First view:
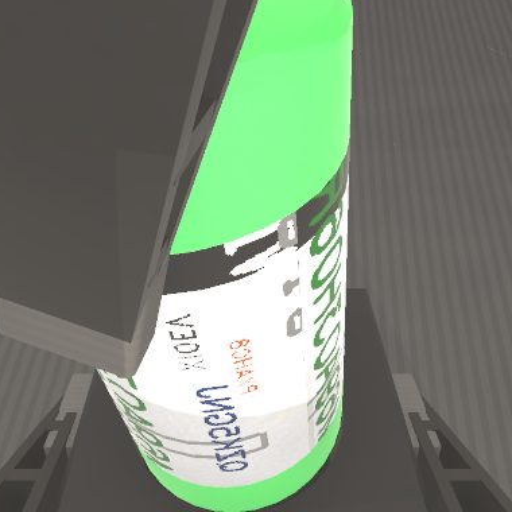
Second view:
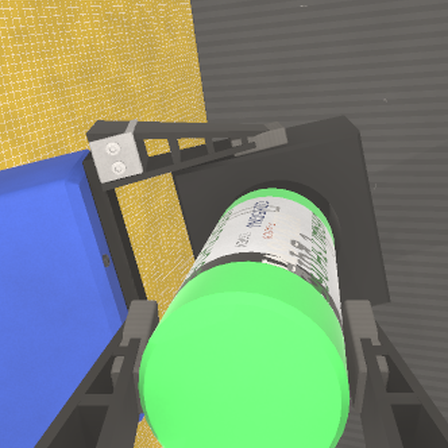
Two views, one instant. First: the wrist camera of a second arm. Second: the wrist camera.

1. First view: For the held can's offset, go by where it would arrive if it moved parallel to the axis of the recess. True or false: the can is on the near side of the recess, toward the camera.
True
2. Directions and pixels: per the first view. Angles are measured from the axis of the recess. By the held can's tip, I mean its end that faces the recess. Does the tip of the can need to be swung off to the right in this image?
No.
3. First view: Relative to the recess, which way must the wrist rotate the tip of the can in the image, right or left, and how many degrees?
Left, 6 degrees
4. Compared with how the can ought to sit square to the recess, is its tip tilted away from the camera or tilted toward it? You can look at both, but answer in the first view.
Away from the camera
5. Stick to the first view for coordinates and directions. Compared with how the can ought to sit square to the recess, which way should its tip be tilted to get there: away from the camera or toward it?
Toward it
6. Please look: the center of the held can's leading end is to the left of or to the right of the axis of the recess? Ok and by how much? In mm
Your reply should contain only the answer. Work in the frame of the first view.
0.3 mm right
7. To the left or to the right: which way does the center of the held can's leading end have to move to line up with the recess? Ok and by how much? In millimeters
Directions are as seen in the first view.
0.3 mm left
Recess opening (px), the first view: (237, 400)
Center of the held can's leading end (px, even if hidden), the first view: (238, 400)
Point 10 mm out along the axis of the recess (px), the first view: (236, 375)
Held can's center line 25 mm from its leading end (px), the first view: (225, 342)
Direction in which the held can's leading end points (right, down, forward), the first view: [0.11, 0.77, 0.62]
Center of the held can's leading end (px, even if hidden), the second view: (274, 245)
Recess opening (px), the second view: (279, 239)
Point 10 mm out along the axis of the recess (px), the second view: (280, 249)
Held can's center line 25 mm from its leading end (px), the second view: (268, 269)
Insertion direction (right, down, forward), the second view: [-0.03, -0.21, 0.98]
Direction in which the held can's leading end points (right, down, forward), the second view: [0.11, -0.13, 0.99]
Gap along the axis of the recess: 3.8 mm
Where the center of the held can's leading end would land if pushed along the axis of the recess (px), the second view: (273, 241)
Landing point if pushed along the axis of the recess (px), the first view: (238, 409)
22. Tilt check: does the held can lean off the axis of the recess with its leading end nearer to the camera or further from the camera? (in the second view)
Further
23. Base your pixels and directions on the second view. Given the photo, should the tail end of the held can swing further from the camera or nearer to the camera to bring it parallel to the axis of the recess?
Further
